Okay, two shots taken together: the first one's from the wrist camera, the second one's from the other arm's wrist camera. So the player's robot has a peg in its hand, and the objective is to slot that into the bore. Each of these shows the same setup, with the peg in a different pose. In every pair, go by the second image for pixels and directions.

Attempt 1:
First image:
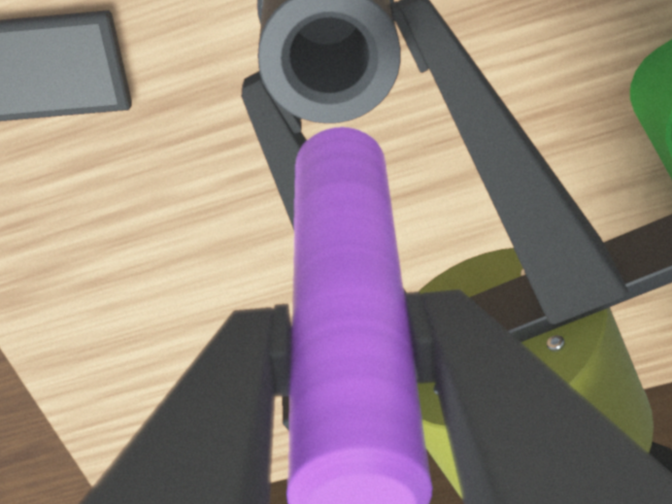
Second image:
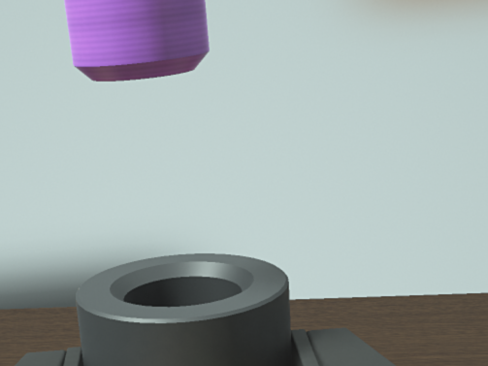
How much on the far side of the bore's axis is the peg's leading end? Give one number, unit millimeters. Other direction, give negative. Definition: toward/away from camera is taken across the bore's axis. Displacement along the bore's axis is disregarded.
-8

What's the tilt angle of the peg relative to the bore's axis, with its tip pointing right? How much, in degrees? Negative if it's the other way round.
1

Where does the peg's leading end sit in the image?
[143, 74]

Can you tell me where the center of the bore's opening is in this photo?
[181, 282]

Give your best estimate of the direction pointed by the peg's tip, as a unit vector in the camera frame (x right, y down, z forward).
[0.10, 0.94, 0.34]

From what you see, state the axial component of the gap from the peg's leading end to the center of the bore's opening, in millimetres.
30

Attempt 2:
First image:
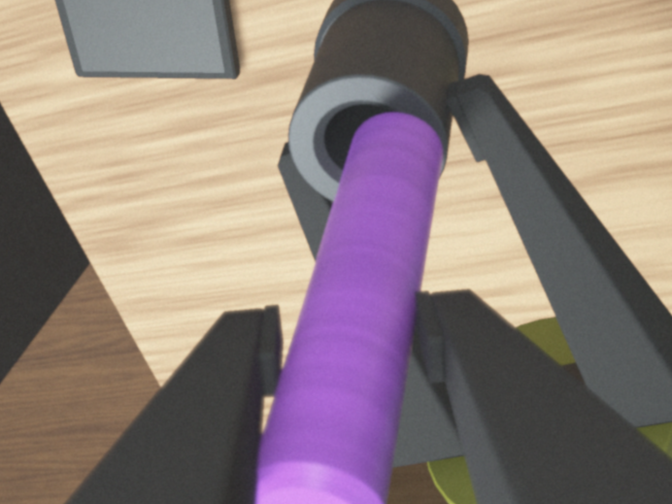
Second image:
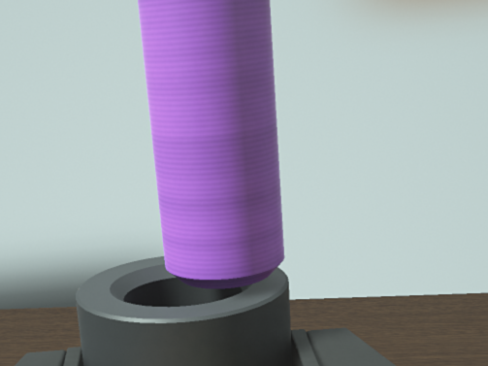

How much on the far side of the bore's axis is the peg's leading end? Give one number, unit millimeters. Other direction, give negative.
-1

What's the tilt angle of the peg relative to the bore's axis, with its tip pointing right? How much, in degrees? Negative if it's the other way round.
1

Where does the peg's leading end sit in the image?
[225, 274]

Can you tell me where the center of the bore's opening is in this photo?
[181, 282]

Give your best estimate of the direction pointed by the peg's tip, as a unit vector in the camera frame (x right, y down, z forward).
[0.09, 0.94, 0.32]

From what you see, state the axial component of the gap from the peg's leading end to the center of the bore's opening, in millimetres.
1

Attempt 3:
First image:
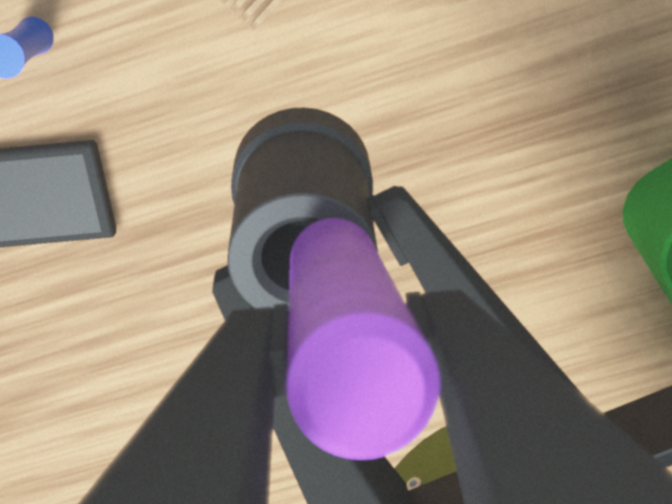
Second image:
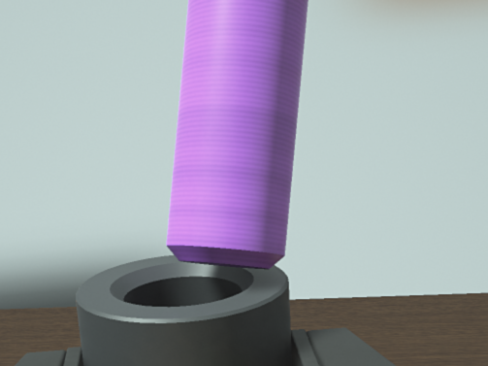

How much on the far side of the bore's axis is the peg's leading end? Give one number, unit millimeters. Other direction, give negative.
-1

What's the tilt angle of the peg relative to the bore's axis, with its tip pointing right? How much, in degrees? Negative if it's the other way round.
-9

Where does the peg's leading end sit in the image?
[224, 265]

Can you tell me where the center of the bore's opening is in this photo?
[181, 282]

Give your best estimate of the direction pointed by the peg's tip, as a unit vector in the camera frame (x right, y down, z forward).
[-0.09, 1.00, 0.01]

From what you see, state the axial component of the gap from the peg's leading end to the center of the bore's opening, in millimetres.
2

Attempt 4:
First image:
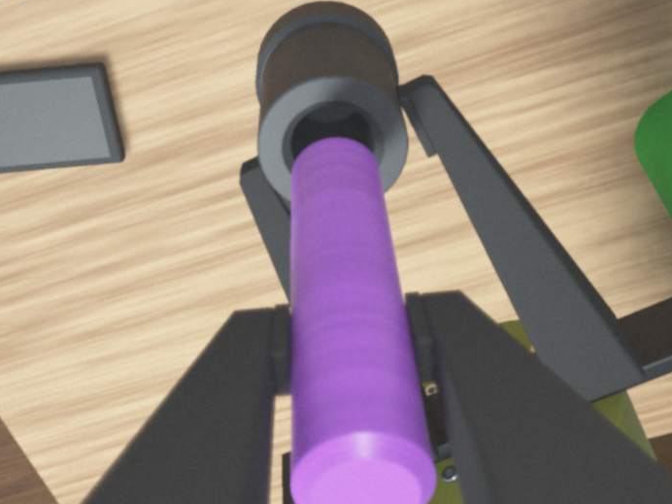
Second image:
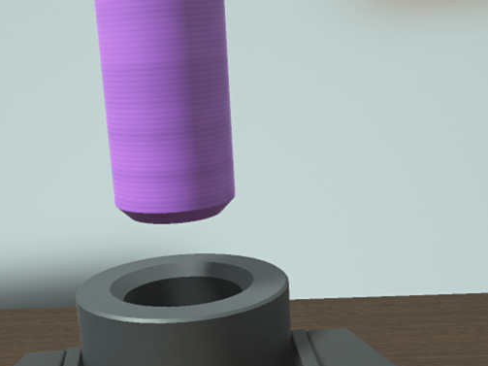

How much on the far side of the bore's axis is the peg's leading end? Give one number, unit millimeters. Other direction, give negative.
0

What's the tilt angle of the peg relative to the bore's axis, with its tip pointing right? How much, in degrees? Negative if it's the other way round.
0

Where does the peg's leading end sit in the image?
[176, 212]

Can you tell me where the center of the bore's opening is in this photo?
[181, 282]

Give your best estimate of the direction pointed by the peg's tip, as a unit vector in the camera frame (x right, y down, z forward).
[0.07, 0.95, 0.31]

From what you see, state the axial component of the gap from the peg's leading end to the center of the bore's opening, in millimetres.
10

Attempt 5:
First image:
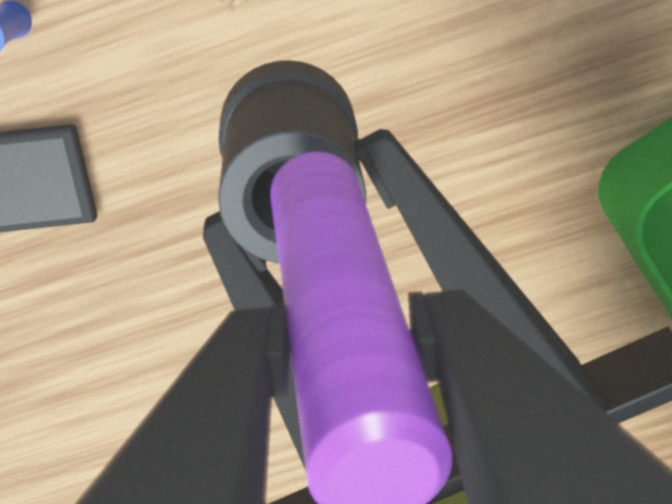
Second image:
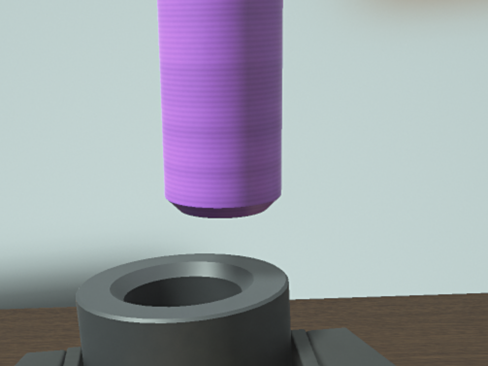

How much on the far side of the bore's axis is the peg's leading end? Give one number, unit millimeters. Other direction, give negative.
5

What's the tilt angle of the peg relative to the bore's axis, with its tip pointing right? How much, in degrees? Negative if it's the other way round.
-3

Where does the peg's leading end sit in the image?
[223, 207]

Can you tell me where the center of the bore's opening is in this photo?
[181, 282]

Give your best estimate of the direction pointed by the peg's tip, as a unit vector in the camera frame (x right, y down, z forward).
[0.03, 0.94, 0.33]

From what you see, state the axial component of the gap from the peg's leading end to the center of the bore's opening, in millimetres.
9

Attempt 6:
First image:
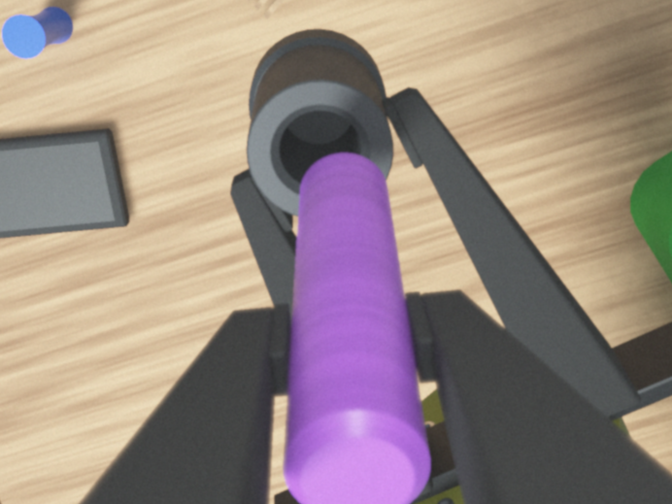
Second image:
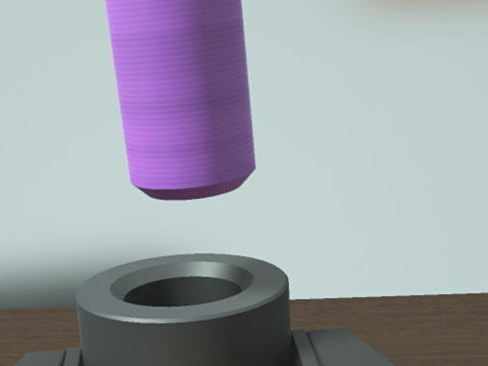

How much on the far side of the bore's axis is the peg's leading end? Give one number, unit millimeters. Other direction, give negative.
-4

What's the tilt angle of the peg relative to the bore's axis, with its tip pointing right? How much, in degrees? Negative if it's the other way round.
2

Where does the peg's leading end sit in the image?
[194, 187]

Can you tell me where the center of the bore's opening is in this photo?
[181, 282]

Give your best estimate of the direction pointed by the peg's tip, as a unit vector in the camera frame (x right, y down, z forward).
[0.11, 0.93, 0.34]

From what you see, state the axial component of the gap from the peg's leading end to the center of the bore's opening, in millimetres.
14
